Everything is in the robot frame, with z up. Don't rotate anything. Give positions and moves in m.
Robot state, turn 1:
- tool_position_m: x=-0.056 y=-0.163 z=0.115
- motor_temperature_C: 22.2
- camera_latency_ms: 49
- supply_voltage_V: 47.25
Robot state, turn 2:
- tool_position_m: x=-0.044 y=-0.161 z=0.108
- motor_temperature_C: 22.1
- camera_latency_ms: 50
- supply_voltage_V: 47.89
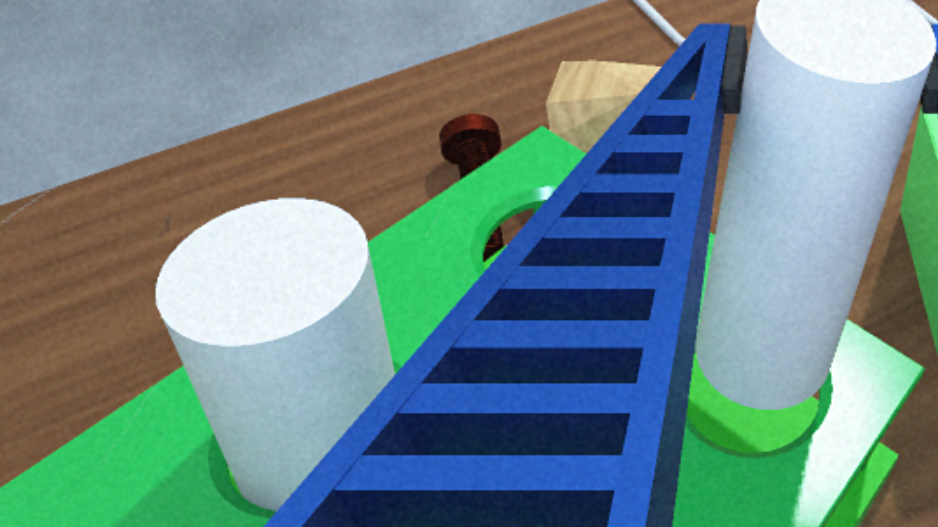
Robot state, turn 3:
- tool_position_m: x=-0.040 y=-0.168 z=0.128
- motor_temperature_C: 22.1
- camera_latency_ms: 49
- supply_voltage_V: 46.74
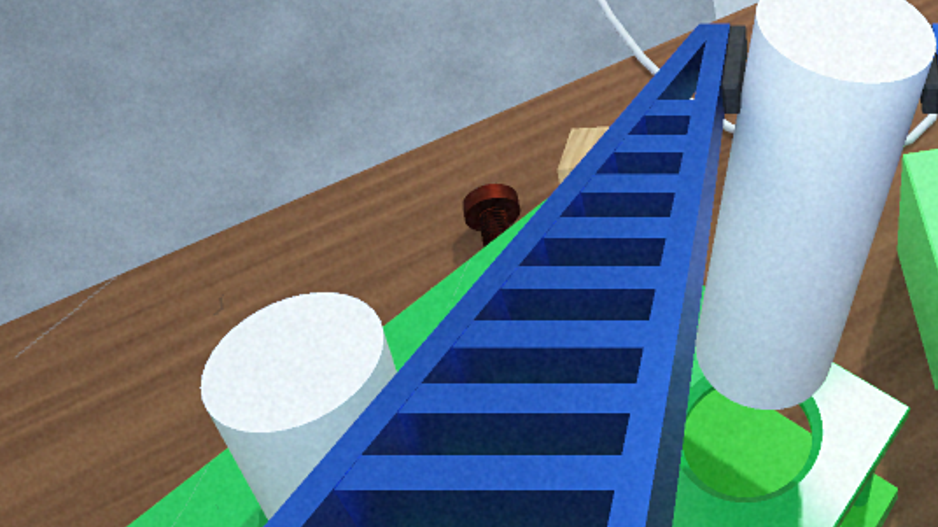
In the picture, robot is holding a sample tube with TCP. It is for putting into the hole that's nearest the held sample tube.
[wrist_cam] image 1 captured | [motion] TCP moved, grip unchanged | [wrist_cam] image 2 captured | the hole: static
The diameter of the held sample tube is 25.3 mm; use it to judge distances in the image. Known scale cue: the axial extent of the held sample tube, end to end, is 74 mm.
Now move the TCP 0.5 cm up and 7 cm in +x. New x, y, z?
x=0.030 y=-0.168 z=0.133
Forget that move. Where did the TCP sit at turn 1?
x=-0.056 y=-0.163 z=0.115
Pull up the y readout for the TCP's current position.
-0.168 m
